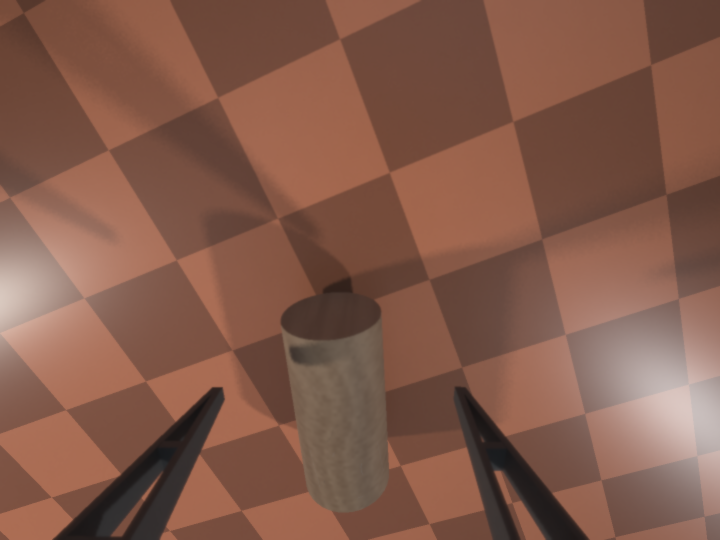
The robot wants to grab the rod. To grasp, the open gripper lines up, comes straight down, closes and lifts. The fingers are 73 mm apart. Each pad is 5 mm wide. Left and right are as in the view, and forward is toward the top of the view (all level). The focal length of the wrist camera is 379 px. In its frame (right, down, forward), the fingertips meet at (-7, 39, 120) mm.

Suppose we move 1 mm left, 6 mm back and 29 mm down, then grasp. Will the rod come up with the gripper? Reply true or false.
true

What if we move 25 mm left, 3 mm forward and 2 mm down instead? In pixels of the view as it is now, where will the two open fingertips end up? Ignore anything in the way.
(147, 379) and (373, 379)

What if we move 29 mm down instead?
(249, 343) and (438, 343)

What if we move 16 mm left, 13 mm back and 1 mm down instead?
(182, 423) and (401, 423)

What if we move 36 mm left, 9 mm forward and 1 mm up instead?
(102, 369) and (338, 369)

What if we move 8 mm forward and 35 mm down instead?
(252, 317) and (436, 316)

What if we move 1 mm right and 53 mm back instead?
(246, 510) and (444, 511)
